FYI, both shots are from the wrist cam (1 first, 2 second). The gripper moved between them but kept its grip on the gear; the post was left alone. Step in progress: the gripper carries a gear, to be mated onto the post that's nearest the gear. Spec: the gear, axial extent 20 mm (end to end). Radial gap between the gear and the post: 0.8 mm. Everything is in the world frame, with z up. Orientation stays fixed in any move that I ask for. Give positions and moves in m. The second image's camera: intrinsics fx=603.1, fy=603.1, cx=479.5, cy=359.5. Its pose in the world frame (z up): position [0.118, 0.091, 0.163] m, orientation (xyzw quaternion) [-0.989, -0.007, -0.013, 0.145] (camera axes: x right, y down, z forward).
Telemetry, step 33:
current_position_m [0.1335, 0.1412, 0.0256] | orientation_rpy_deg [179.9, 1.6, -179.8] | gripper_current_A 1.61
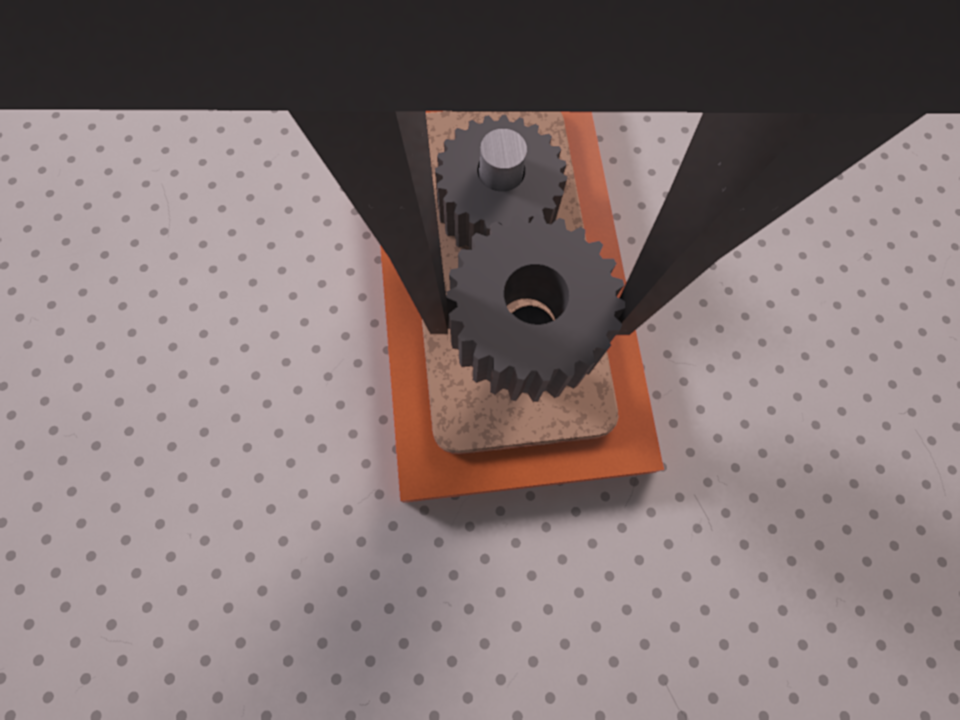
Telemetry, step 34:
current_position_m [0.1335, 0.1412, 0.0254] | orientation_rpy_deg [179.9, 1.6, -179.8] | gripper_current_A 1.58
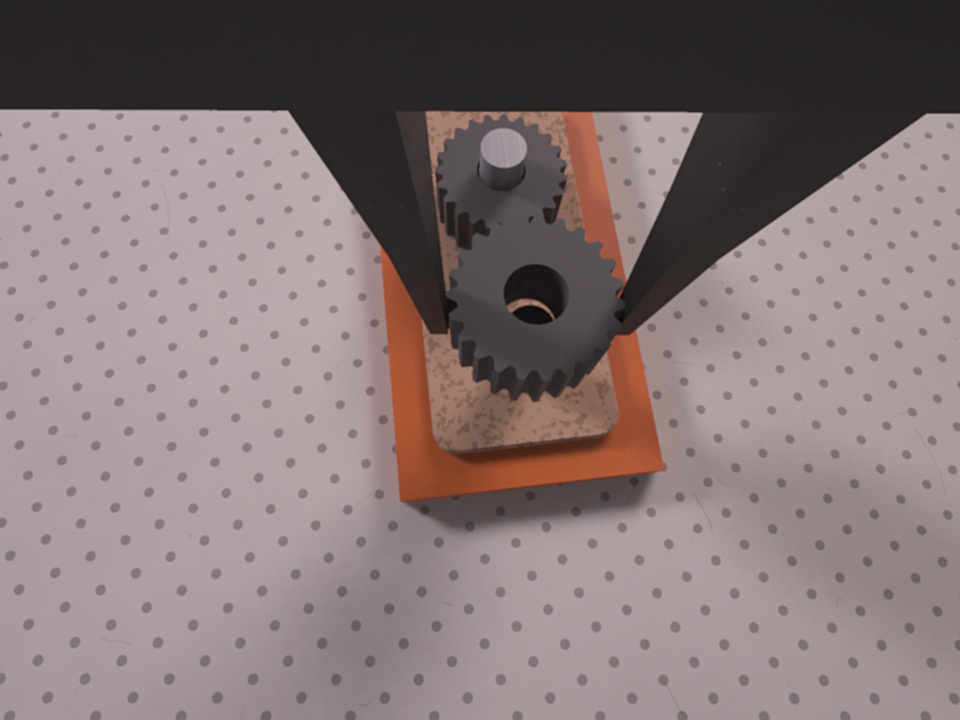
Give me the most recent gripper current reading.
1.58 A
